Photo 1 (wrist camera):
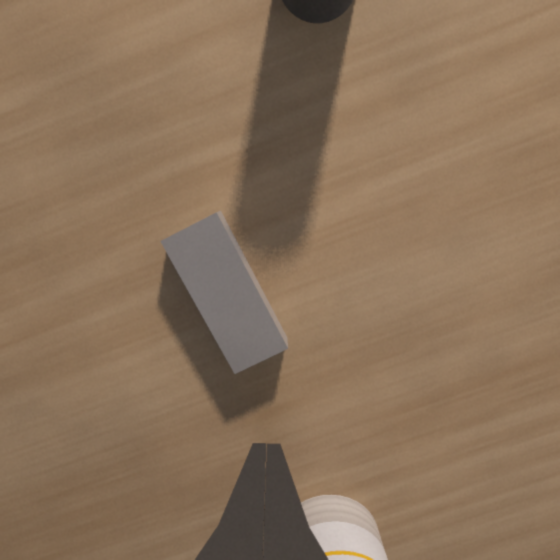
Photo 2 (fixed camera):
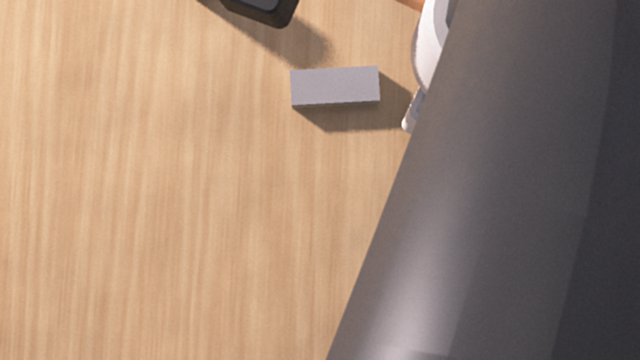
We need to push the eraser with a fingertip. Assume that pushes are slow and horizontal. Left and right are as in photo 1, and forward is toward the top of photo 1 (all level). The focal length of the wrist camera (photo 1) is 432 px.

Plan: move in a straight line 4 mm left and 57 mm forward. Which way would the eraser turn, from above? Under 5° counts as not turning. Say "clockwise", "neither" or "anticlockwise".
anticlockwise

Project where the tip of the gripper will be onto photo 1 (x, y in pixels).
(254, 312)

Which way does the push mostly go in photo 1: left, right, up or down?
up

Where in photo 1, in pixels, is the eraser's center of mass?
(227, 292)
